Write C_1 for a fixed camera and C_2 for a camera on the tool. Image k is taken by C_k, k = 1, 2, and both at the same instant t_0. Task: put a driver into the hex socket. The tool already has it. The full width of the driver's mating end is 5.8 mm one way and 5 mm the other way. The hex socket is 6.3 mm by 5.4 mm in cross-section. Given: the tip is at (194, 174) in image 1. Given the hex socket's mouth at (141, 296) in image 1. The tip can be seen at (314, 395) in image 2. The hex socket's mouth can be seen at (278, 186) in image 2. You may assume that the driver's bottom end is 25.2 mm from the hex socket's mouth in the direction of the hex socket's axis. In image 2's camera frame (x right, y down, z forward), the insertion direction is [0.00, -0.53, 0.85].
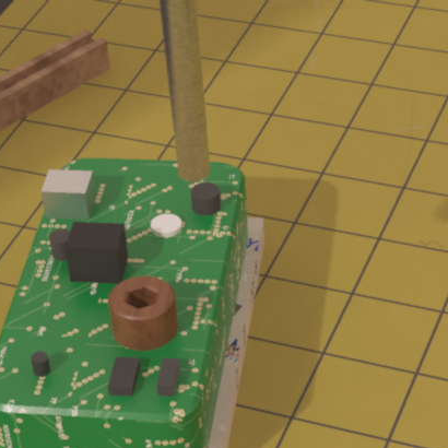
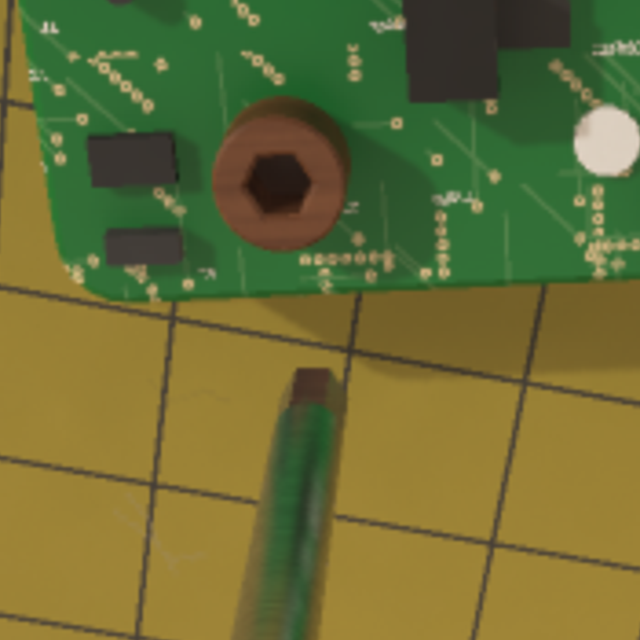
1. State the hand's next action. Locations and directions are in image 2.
Roll the driver 3° counterclockwise, as seen from its tail end. Move the driver 7 mm left and 9 mm closer to the camera. Then guide it straight in.
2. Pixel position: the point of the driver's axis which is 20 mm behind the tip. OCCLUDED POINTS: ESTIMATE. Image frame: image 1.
(184, 75)
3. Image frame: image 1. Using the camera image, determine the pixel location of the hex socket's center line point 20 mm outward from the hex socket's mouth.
(131, 209)
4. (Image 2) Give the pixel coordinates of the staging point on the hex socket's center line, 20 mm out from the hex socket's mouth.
(259, 251)
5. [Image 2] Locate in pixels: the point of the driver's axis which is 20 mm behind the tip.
(300, 482)
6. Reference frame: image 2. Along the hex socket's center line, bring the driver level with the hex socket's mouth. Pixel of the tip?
(332, 301)
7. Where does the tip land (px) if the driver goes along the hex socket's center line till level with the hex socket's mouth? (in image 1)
(203, 284)
